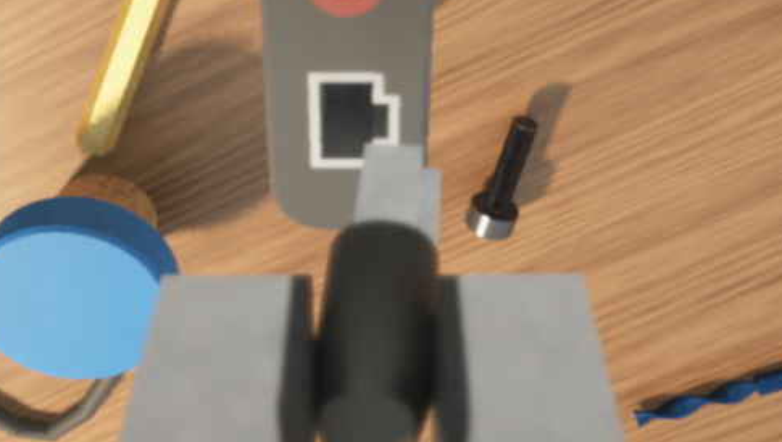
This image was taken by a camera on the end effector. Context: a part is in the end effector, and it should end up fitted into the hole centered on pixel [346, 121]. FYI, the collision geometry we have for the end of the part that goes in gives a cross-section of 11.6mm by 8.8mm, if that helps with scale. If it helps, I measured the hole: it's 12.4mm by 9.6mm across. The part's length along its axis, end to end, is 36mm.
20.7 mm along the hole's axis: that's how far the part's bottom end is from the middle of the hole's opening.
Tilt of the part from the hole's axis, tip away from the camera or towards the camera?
Towards

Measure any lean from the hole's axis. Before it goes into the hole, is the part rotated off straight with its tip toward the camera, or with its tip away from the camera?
It's rotated with its tip toward the camera.

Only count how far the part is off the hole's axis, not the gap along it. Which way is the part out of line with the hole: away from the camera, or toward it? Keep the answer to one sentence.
It is out of line toward the camera.

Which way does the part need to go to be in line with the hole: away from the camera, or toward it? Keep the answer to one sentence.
It needs to go away from the camera.

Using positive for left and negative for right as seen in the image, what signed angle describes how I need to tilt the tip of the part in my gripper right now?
4.3°

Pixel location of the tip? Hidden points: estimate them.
[393, 181]

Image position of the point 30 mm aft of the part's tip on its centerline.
[372, 385]

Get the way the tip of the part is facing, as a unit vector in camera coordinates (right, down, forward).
[0.02, -0.60, 0.80]

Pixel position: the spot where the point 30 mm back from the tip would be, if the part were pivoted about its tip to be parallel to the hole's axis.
[397, 359]

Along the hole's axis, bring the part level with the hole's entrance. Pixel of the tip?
[392, 96]

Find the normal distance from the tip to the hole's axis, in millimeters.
7.3 mm
